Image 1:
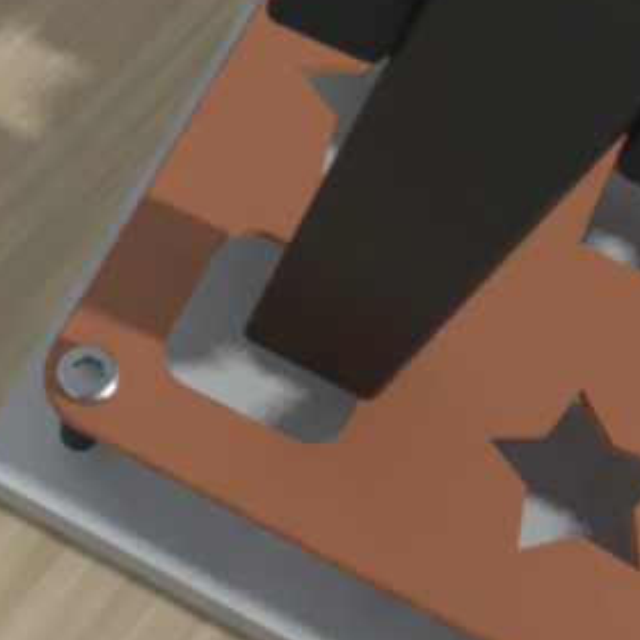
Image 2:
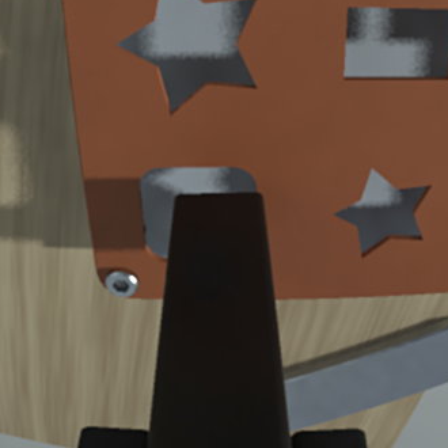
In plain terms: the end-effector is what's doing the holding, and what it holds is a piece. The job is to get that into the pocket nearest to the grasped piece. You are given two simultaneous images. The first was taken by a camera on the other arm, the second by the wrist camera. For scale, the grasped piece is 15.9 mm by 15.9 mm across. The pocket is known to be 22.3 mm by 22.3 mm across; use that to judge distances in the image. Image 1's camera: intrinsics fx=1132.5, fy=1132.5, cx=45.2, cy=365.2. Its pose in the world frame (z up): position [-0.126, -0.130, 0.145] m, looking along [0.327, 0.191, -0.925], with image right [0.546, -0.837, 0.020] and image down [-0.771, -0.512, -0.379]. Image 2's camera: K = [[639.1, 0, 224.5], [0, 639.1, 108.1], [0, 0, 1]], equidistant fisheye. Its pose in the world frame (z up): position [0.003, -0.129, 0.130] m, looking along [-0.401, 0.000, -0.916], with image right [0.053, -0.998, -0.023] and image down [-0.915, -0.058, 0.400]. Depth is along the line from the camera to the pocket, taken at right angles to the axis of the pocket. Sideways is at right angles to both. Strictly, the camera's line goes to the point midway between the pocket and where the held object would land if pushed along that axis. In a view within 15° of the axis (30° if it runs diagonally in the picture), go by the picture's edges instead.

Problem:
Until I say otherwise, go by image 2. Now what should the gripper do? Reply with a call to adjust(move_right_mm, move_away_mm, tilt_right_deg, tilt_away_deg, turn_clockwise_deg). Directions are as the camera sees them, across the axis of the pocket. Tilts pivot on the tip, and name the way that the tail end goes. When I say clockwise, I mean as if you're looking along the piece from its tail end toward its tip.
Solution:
adjust(-4.1, 2.2, -2, 1, 0)
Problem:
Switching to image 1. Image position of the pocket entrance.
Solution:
[280, 332]
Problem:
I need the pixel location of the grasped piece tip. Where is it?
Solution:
[335, 312]
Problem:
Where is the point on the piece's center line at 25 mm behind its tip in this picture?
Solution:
[416, 196]
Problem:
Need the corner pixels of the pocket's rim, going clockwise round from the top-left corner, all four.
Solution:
[234, 215], [407, 299], [330, 458], [149, 366]
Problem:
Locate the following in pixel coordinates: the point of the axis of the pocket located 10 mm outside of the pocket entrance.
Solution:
[300, 293]
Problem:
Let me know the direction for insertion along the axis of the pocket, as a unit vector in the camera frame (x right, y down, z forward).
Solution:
[-0.02, 0.38, 0.93]
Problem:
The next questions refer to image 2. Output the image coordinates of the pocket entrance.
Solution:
[198, 217]
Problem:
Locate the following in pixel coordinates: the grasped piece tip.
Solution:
[219, 229]
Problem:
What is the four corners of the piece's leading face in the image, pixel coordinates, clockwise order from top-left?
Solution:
[173, 192], [263, 190], [262, 262], [178, 264]
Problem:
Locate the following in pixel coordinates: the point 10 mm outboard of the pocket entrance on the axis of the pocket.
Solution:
[195, 248]
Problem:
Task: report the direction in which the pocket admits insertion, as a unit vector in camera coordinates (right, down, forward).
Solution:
[0.02, -0.40, 0.92]
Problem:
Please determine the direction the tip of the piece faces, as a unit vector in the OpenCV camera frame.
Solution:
[-0.01, -0.39, 0.92]
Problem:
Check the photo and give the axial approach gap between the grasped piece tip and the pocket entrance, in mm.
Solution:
6.5
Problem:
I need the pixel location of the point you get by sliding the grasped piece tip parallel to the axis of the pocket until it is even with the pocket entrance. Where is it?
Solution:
[220, 210]
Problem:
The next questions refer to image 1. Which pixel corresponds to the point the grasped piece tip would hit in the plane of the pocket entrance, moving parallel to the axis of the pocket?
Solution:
[320, 336]
